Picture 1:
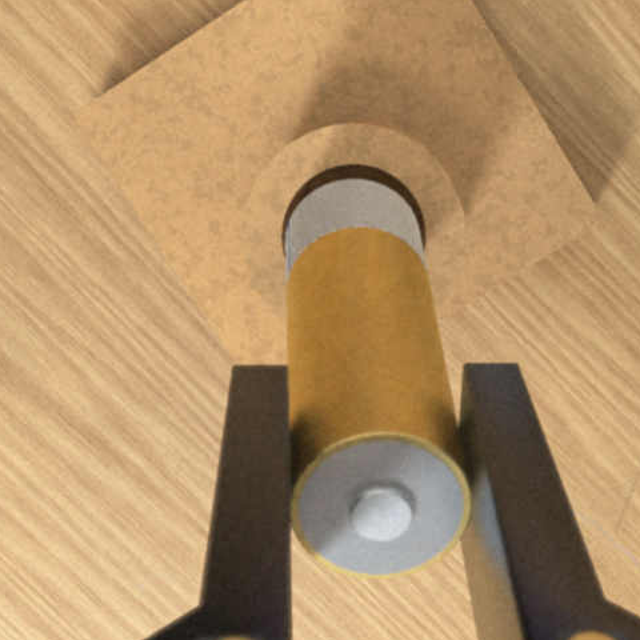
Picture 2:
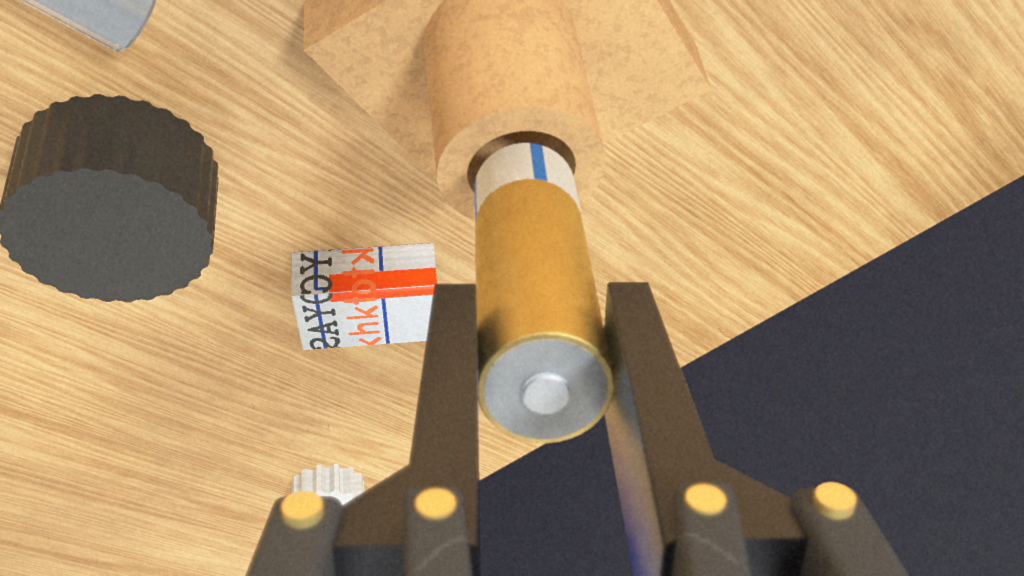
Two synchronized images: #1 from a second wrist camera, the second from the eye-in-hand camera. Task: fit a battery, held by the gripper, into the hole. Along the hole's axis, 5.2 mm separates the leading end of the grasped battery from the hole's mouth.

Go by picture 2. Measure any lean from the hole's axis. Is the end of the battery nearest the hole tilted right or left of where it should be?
right
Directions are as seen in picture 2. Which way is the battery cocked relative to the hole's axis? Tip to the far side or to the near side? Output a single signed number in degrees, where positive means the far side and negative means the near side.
21
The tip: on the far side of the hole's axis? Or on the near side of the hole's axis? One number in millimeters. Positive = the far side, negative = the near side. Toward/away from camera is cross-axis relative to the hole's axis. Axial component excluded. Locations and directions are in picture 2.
0.0
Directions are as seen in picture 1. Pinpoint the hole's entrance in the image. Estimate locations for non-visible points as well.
(353, 237)
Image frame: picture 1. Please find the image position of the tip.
(352, 240)
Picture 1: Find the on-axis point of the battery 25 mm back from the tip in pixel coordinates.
(360, 317)
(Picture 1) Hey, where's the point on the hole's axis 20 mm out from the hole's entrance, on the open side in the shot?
(349, 249)
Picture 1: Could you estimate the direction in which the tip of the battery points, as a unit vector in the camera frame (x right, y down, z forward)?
[-0.04, -0.52, 0.85]
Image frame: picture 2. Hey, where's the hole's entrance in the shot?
(521, 171)
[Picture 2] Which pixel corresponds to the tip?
(524, 188)
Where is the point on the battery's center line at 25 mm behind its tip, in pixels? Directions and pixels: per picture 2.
(530, 247)
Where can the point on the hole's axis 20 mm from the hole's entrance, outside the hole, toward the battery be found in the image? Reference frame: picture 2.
(533, 242)
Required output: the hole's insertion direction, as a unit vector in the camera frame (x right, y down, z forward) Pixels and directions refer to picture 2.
[-0.11, -0.78, 0.61]
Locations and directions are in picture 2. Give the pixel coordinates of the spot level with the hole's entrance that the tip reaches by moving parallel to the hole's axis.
(521, 171)
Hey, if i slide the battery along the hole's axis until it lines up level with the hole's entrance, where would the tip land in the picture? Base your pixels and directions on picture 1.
(353, 237)
